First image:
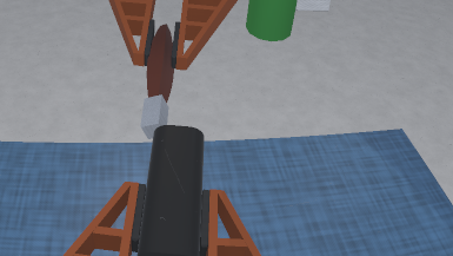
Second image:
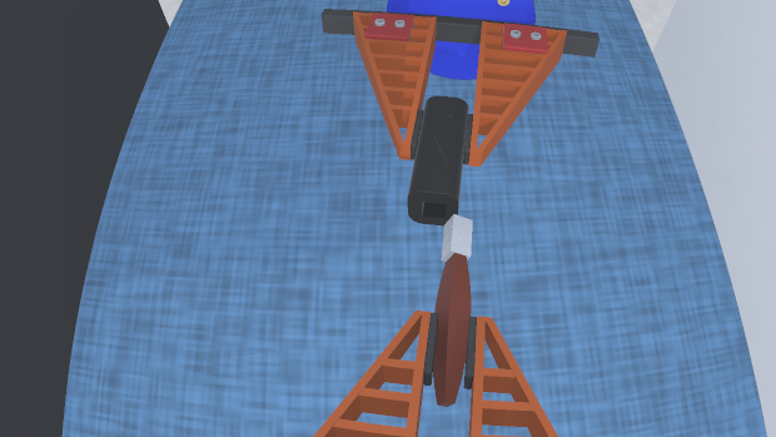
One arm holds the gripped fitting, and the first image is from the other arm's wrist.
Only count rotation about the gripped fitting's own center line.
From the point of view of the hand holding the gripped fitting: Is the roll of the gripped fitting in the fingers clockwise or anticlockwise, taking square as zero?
clockwise
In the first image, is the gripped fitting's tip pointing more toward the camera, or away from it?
toward
